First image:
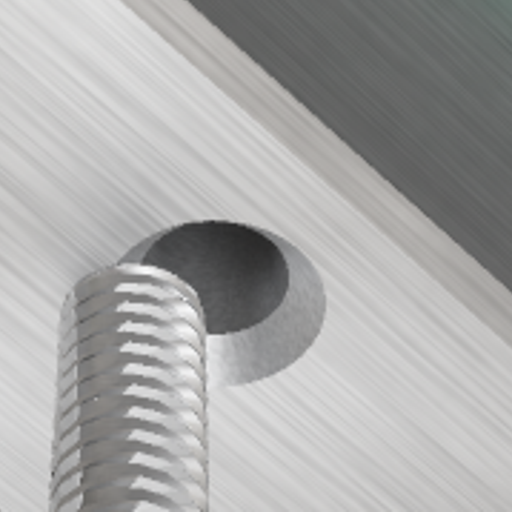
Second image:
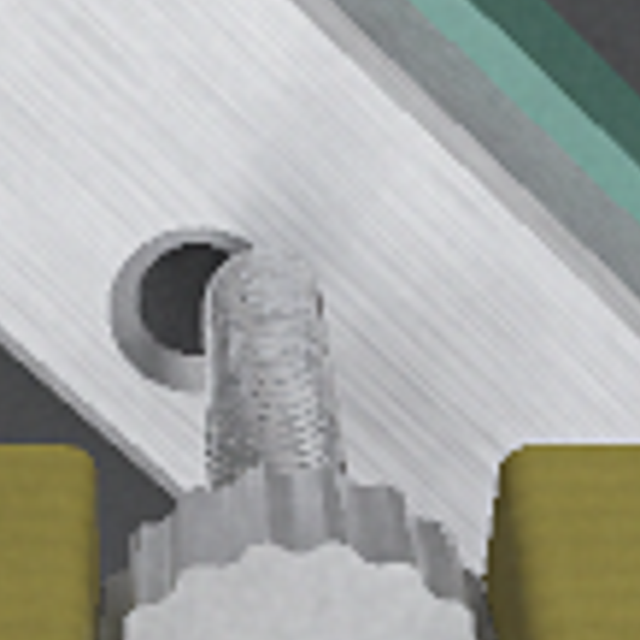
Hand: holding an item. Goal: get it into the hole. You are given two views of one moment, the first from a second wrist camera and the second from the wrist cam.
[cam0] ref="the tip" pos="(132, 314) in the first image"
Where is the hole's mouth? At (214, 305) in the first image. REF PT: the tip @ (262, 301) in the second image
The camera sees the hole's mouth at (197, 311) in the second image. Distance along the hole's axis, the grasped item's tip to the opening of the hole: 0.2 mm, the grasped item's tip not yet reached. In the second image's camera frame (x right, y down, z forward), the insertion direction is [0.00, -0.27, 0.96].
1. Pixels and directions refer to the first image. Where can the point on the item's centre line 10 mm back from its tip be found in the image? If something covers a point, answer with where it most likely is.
(129, 473)
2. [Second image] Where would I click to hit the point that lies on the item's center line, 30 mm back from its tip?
(282, 536)
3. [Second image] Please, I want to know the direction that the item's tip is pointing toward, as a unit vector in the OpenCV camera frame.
[0.00, -0.28, 0.96]
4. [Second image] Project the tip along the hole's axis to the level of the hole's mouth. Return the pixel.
(261, 300)
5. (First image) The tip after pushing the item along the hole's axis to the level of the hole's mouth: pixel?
(132, 311)
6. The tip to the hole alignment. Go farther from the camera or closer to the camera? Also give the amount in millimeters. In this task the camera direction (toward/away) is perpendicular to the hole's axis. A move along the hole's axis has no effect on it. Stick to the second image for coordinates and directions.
farther, 0.6 mm
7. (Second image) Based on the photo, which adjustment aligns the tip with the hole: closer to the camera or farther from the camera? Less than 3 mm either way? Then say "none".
none
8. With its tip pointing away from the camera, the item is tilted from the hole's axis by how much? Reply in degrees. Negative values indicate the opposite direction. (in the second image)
-1
